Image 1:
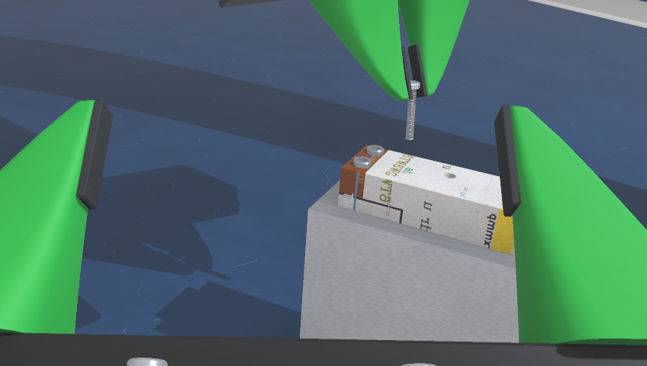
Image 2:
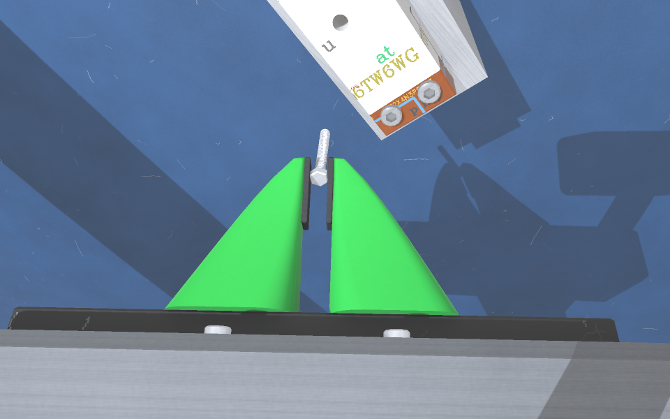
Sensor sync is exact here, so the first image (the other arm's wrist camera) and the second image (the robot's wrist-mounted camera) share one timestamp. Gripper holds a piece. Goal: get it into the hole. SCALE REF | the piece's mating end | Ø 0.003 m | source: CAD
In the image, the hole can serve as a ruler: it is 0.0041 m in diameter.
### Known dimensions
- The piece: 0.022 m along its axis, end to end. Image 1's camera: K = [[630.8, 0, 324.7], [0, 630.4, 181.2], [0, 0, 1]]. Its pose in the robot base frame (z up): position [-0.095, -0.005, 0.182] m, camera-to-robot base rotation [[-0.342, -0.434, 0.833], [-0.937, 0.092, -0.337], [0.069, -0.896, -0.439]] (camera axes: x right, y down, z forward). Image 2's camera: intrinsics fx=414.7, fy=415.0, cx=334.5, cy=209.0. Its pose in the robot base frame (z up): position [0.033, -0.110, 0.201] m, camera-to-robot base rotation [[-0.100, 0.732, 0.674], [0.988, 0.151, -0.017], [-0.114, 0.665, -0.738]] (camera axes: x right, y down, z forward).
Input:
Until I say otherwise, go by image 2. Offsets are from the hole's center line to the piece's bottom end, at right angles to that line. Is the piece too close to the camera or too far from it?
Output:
Too far
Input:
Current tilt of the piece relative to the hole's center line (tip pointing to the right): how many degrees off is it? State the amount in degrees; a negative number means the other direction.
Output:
-3
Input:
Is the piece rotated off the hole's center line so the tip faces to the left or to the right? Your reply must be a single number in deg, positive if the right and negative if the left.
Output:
-3
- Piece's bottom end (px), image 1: [409, 138]
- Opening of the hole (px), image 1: [449, 175]
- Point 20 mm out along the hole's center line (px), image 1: [459, 120]
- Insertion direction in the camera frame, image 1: [-0.07, 0.90, 0.44]
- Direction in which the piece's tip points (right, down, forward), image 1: [-0.01, 0.90, 0.43]
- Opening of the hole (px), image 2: [340, 22]
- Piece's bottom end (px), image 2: [325, 132]
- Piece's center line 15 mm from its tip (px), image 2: [321, 162]
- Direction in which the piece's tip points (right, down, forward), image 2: [0.06, -0.69, 0.72]
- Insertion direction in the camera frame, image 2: [0.11, -0.66, 0.74]
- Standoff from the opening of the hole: 0.2 mm
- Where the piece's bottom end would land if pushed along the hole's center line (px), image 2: [325, 132]
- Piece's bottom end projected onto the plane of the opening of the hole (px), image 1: [409, 139]
